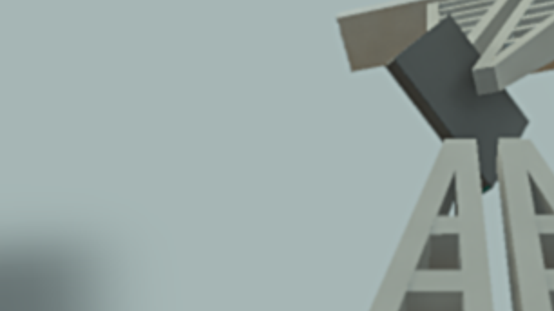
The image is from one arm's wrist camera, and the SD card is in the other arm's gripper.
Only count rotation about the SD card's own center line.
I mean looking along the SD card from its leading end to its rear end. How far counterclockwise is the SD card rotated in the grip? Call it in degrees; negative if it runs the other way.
+24.5
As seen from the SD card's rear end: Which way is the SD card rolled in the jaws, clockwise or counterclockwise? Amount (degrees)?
24.5° clockwise
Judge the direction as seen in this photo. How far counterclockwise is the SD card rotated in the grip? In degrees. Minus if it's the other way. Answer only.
+24.5
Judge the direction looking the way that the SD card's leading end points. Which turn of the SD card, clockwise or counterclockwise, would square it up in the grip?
counterclockwise
